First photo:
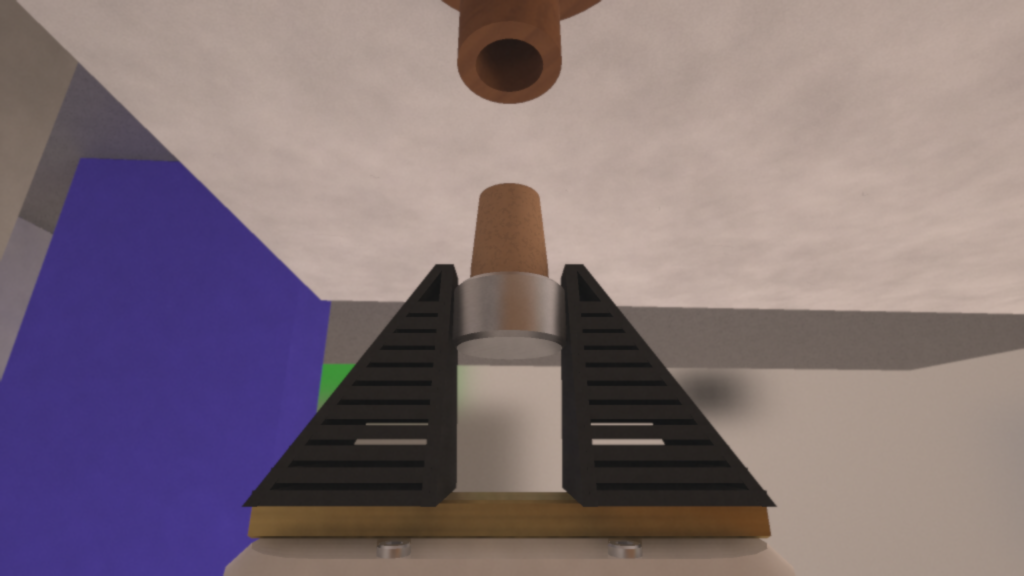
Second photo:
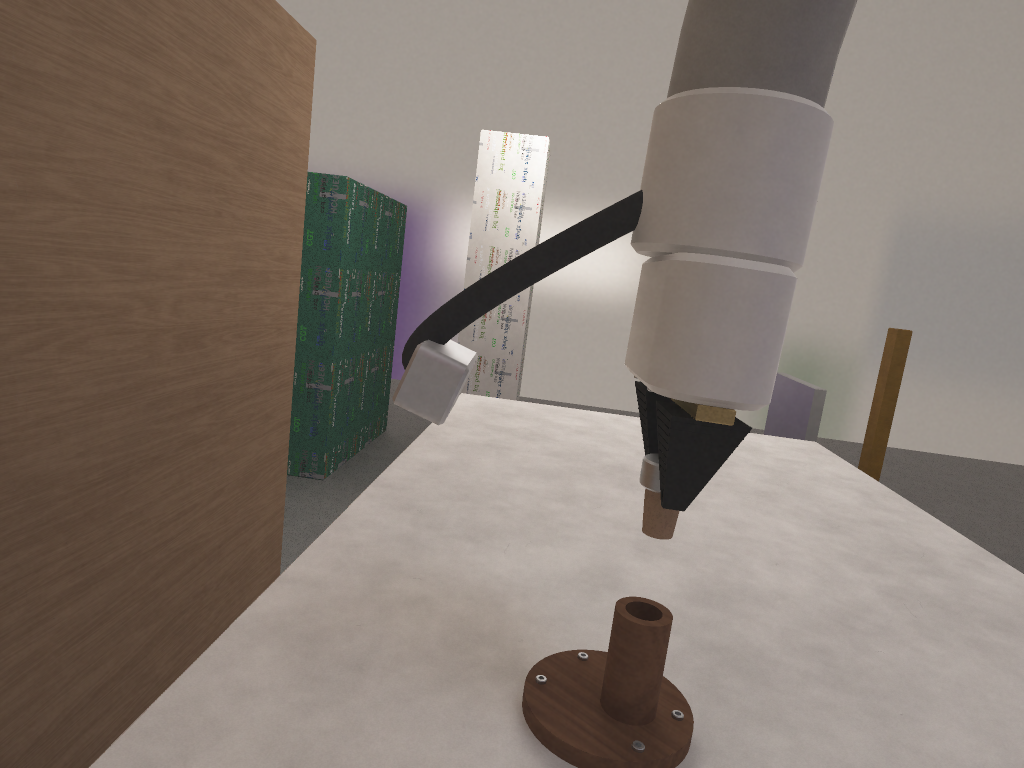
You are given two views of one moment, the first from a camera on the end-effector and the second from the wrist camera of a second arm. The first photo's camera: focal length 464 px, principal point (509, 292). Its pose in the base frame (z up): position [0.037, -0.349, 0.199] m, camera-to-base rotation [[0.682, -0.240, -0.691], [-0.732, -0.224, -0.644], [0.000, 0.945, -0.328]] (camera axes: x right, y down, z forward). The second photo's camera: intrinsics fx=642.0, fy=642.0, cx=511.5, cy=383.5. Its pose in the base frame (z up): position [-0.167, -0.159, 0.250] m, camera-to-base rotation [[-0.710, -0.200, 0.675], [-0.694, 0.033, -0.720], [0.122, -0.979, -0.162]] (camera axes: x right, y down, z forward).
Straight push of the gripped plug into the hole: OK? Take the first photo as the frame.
Yes. It's lined up and straight, so guide it straight in.
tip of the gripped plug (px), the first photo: (509, 199)
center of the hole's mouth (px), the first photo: (509, 67)
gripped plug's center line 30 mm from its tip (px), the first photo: (509, 327)
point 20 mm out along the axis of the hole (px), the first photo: (509, 132)
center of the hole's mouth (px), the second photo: (643, 610)
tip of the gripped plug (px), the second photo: (657, 533)
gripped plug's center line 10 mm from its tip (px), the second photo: (660, 512)
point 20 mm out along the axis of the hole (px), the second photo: (650, 570)
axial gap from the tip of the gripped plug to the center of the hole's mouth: 38 mm
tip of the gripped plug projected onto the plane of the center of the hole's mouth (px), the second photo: (644, 610)
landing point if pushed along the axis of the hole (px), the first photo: (509, 67)
